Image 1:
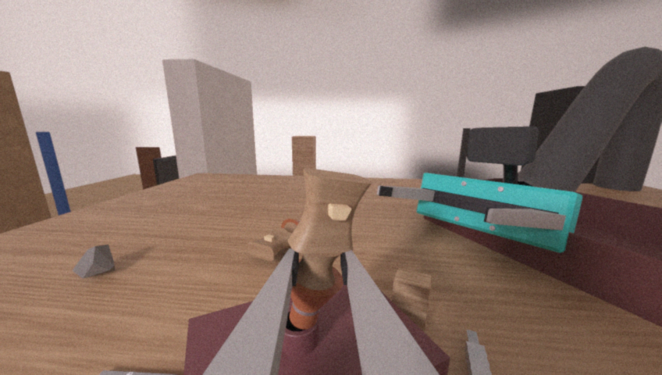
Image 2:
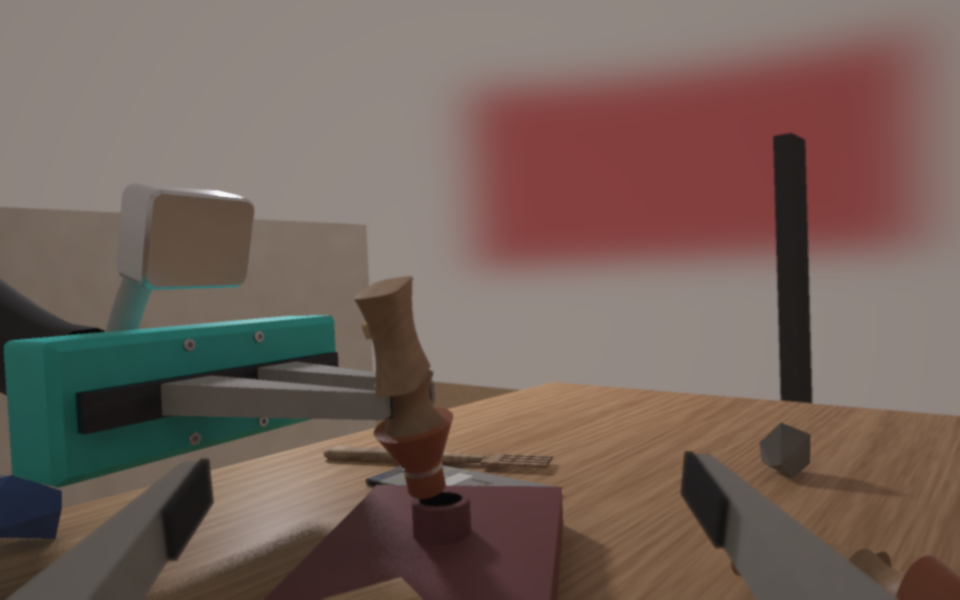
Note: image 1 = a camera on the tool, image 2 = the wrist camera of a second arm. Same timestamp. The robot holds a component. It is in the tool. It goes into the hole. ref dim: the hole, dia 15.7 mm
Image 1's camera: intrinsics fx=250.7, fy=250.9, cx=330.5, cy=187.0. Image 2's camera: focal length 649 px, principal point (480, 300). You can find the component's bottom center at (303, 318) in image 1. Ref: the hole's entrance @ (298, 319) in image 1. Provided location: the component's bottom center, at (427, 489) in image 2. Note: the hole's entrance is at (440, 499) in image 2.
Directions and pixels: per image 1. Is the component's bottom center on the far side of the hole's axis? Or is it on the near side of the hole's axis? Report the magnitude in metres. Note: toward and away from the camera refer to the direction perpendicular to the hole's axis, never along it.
Near side, 0.004 m

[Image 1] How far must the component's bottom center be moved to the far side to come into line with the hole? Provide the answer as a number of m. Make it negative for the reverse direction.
0.004

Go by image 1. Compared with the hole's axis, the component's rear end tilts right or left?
Right

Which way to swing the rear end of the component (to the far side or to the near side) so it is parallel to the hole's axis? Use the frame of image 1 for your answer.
Far side

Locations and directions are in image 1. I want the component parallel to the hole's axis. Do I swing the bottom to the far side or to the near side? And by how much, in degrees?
Near side, 2°

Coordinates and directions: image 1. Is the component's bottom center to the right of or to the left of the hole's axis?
Right

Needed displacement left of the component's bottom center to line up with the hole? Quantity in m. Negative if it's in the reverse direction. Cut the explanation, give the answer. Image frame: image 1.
0.002
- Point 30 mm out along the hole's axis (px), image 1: (296, 267)
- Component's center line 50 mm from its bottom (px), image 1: (325, 228)
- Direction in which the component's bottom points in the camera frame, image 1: [-0.23, 0.94, 0.25]
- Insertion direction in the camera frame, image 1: [-0.01, 0.97, 0.25]
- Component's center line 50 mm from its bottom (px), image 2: (399, 356)
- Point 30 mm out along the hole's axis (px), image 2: (437, 415)
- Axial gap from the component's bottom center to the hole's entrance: 0.004 m
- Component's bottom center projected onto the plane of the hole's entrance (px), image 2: (427, 499)
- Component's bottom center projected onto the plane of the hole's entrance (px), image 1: (303, 325)
